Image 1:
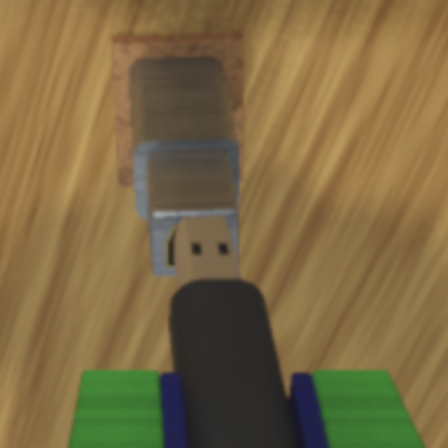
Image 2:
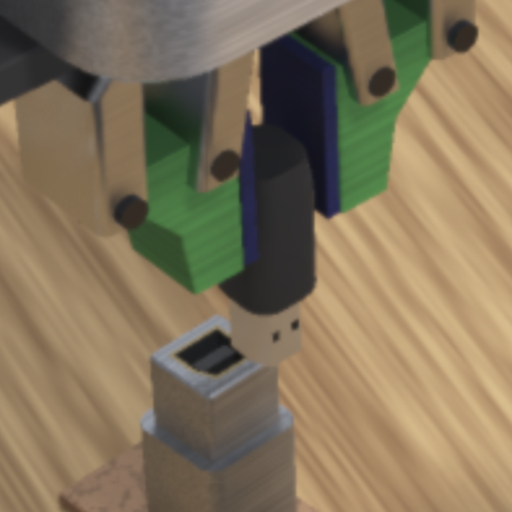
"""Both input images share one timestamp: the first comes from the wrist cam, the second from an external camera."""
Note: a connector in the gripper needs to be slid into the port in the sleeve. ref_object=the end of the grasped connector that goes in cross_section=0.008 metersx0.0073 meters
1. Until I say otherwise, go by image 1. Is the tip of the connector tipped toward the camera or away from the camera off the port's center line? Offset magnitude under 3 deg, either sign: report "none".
none

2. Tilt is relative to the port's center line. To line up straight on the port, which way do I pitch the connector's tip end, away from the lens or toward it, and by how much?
Toward the lens, 2°

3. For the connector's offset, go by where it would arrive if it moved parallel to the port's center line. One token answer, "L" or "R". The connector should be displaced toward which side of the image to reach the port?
L

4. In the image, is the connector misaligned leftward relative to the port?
No

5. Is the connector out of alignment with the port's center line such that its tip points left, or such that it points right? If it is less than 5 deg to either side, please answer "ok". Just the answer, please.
ok

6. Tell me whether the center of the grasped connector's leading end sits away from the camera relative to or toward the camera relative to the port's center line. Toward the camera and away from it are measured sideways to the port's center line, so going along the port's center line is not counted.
toward

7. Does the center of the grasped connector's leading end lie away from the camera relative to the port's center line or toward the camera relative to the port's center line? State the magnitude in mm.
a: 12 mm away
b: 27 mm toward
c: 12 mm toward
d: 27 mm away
c
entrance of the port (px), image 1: (195, 245)
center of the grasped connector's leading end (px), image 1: (203, 235)
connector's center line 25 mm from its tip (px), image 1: (233, 415)
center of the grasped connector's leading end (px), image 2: (269, 346)
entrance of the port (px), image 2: (213, 354)
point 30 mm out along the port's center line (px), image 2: (203, 194)
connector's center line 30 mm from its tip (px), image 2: (262, 187)
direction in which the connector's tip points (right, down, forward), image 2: [-0.10, 0.69, 0.72]
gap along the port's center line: 9 mm
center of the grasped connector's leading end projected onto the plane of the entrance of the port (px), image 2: (272, 396)
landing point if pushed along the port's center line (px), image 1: (195, 182)
